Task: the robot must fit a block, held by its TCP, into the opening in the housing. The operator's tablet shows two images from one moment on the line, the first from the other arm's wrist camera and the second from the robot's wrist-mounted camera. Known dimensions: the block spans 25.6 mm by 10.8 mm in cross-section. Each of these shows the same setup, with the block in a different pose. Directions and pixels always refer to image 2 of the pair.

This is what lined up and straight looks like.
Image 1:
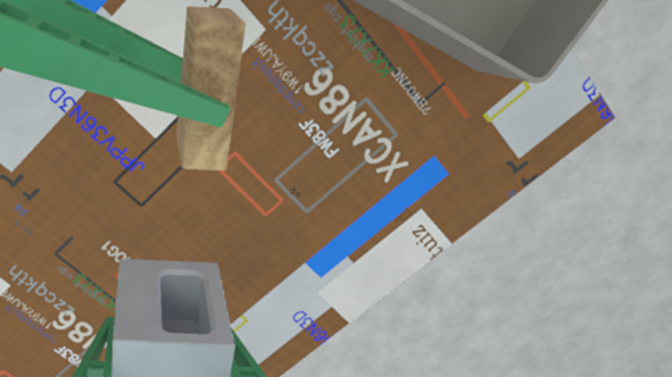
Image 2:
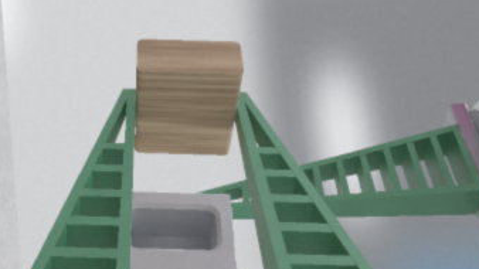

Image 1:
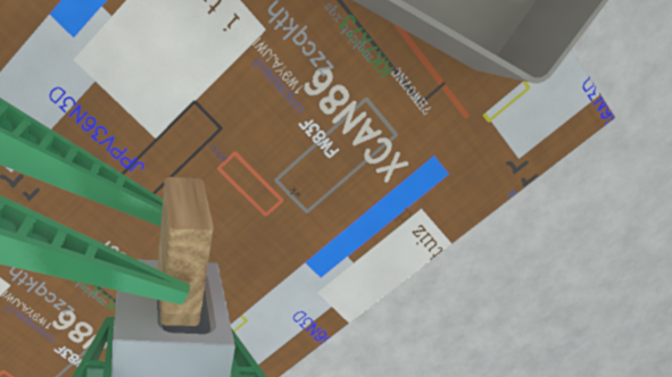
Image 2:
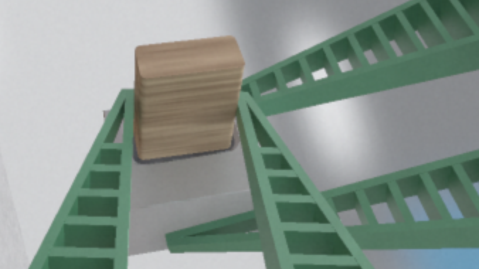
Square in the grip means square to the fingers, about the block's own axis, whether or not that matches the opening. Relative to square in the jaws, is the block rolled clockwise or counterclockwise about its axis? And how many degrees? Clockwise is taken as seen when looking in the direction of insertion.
counterclockwise, 10.8 deg
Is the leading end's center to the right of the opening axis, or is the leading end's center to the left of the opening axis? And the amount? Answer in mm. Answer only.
right, 0.1 mm
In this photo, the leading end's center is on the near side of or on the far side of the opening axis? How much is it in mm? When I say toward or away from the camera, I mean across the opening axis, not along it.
near side, 2.3 mm
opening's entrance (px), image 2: [180, 133]
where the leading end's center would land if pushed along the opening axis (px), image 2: [181, 140]

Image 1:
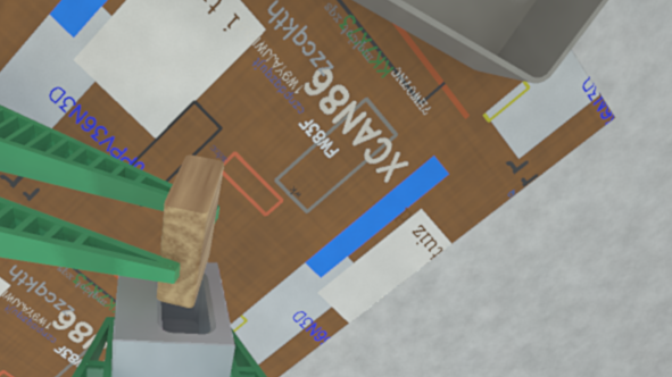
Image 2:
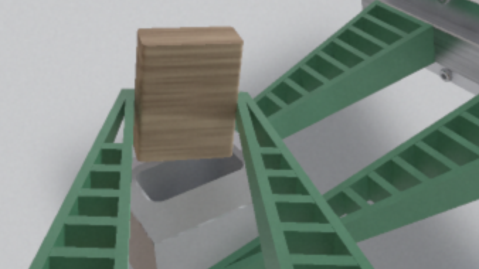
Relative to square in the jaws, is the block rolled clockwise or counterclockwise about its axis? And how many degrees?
counterclockwise, 10.0 deg
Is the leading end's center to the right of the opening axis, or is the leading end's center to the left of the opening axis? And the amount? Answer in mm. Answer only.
left, 1.6 mm
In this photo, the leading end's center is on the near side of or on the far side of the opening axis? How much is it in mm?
near side, 1.4 mm
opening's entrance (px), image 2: [189, 167]
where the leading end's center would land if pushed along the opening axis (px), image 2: [183, 170]

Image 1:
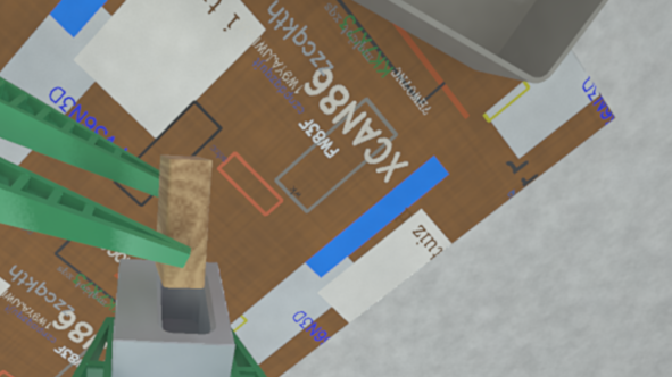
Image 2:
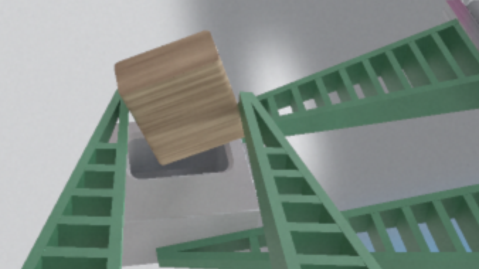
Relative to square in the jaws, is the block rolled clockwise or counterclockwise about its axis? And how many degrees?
counterclockwise, 11.6 deg
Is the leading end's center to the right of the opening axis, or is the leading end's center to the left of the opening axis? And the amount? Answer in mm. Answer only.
right, 5.5 mm
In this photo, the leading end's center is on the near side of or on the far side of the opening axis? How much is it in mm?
near side, 1.7 mm
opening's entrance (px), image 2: [177, 152]
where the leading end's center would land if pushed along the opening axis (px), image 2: [196, 159]

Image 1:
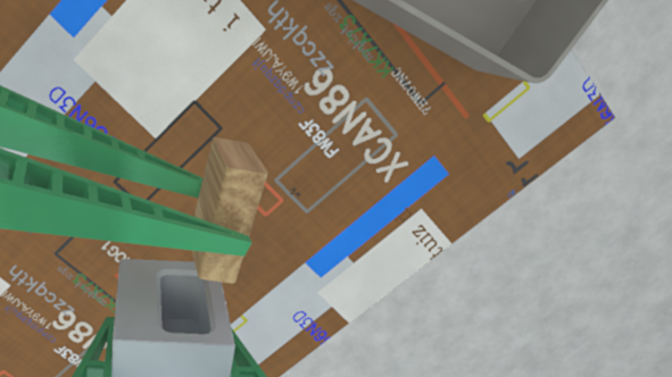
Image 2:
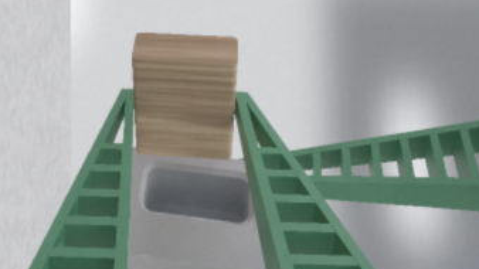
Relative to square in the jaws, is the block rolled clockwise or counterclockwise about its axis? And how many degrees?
clockwise, 5.7 deg
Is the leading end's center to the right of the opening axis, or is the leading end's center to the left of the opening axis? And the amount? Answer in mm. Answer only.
left, 4.5 mm
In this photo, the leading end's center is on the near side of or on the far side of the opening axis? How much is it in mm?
far side, 7.2 mm
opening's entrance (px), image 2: [196, 191]
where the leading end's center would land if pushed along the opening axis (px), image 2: [182, 167]
